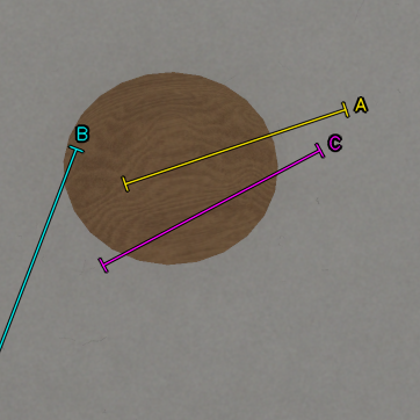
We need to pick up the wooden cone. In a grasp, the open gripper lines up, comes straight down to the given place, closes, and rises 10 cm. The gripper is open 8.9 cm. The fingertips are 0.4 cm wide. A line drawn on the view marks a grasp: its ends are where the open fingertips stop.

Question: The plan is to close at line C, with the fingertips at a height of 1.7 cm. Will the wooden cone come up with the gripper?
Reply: No
